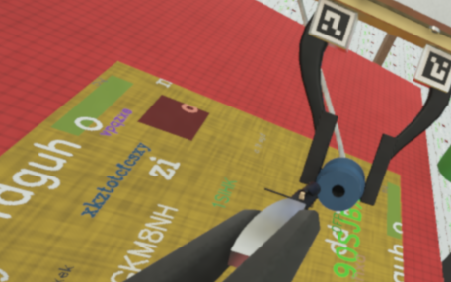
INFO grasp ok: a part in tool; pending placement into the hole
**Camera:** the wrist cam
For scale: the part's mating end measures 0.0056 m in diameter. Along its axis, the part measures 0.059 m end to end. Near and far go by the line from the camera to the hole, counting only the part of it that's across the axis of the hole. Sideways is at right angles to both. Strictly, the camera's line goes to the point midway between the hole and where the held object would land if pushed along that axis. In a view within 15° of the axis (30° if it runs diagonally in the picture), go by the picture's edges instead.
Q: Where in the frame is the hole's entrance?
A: (338, 191)

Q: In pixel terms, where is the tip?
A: (313, 188)

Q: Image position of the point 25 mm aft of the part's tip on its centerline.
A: (290, 211)

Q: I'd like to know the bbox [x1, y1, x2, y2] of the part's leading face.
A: [306, 181, 320, 195]

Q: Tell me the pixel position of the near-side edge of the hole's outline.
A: (341, 185)

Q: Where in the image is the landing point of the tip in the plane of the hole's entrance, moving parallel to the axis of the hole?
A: (321, 175)

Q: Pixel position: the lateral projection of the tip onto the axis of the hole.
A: (333, 206)

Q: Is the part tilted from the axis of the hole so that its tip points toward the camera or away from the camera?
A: Toward

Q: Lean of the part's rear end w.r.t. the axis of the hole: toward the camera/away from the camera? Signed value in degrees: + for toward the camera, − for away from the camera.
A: -5

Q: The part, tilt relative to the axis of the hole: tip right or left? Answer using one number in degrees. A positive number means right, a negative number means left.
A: 6

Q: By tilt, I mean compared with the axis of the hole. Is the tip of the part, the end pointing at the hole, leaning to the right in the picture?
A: Yes

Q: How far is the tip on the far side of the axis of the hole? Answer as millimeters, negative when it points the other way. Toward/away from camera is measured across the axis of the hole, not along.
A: -3.6

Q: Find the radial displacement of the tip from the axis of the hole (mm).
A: 10.1
